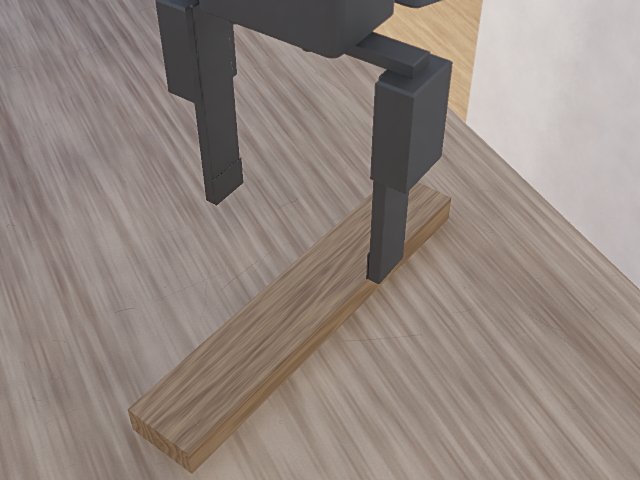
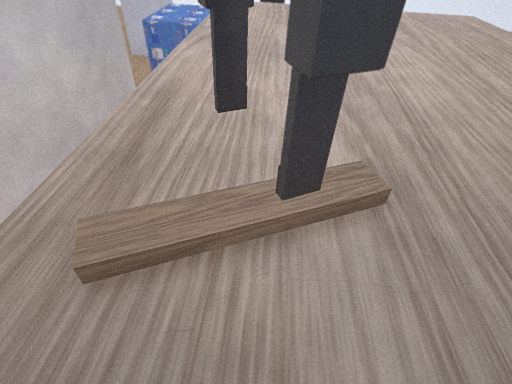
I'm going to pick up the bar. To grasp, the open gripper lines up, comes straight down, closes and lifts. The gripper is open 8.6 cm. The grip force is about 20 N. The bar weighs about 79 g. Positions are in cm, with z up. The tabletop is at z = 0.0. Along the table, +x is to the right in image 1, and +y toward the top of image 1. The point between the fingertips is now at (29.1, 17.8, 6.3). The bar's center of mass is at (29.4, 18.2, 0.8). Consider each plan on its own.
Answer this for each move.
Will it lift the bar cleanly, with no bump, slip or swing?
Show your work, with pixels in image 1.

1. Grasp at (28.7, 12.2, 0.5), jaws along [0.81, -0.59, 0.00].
Open fingertips: (222, 358) and (368, 446)
Their height above the table: 0.5 cm
Way in: a finger hits the bar at (205, 357).
Answer: No.

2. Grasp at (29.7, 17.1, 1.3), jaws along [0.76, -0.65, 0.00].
Open fingertips: (251, 271) and (380, 354)
Their height above the table: 1.3 cm
Way in: clear.
The fingers overlap it by 0.3 cm from their tips.
Width at the pads: 3.8 cm
Once gripped, the pads press on it head-on.
Weight: about 79 g
Center of mass: (308, 301), 0.7 cm horizontally from the middle of where it's gripped
The pads can hold that.
Answer: Yes.

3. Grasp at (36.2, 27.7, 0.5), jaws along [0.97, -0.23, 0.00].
Open fingertips: (353, 177) and (495, 198)
Their height above the table: 0.5 cm
Way in: clear.
The fingers overlap it by 1.2 cm from their tips.
They meet a corner or a slope.
That's too steep for friction to hold.
Answer: No.
